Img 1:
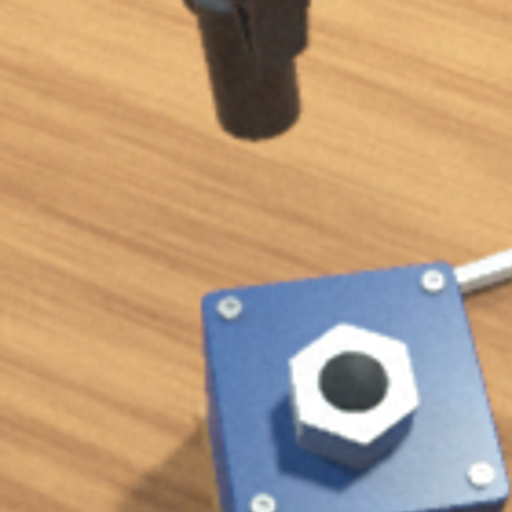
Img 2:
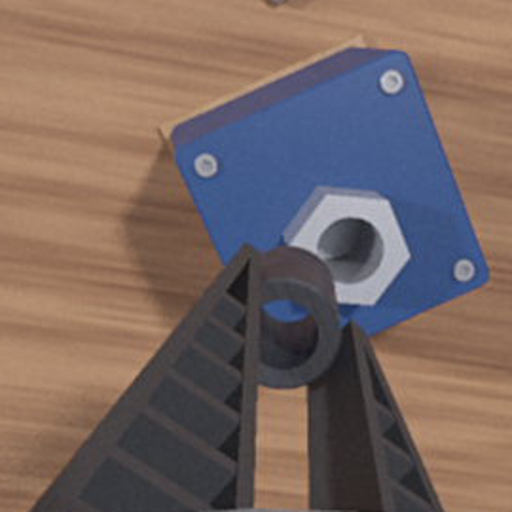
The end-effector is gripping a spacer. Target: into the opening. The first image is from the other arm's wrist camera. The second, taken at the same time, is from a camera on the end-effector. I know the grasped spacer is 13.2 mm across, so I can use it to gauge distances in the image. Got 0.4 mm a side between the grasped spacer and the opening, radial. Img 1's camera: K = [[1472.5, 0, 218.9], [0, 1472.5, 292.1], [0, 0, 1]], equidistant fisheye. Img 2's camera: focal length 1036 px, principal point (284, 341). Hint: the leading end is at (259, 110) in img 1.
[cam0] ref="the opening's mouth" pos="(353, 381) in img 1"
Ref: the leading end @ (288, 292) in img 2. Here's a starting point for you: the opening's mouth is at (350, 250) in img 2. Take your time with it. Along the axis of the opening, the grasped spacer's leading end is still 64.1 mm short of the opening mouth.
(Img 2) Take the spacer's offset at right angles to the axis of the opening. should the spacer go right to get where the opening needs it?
yes
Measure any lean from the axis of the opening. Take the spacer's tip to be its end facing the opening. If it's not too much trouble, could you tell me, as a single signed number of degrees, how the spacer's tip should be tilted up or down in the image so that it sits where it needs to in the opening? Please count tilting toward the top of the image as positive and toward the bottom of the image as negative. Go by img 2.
+3°
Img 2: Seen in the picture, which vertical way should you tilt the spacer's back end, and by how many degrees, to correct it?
Down, 3°
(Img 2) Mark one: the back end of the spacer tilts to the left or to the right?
left
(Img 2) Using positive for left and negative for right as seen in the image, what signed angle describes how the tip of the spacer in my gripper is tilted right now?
-8°
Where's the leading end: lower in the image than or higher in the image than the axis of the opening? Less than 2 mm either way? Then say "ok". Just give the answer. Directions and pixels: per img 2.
higher
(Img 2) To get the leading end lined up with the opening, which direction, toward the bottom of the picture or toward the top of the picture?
down
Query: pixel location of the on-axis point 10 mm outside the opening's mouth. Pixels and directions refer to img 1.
(357, 355)
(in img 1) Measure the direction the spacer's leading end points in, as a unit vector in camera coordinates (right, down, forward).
[0.14, 0.60, 0.79]
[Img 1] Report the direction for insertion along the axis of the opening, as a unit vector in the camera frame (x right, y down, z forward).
[0.02, 0.53, 0.85]
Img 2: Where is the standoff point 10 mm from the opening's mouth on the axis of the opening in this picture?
(359, 261)
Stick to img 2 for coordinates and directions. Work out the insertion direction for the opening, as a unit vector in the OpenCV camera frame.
[-0.12, -0.28, 0.95]
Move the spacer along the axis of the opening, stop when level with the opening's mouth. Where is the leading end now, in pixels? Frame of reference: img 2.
(248, 215)
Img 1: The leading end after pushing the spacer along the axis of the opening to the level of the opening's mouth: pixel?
(257, 323)
